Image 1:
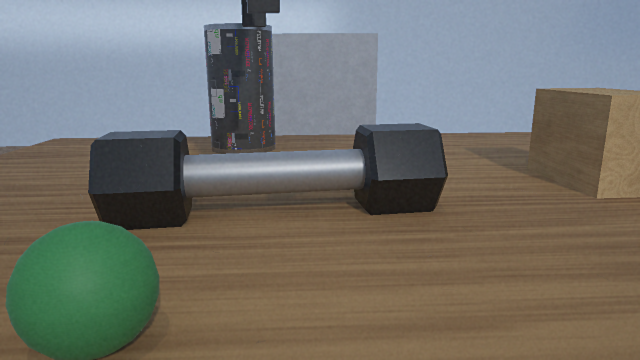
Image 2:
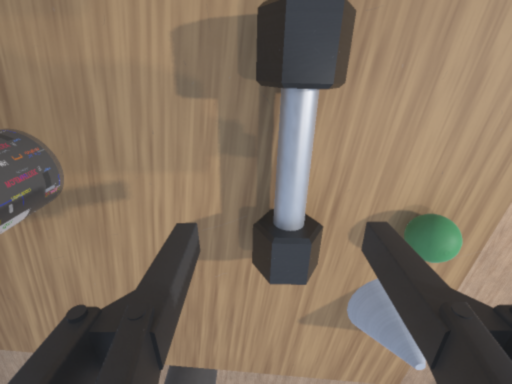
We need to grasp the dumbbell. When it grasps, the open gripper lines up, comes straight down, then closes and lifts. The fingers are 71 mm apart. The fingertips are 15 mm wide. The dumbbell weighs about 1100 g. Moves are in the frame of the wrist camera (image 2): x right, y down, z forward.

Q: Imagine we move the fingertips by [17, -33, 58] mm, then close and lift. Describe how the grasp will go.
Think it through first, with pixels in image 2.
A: Open fingertips: [243, 171] and [352, 170]
Their height above the table: 42 mm
Way in: clear.
Between the pads: nothing. They close 6 mm short of it.
Answer: The fingers miss it, and close on air.
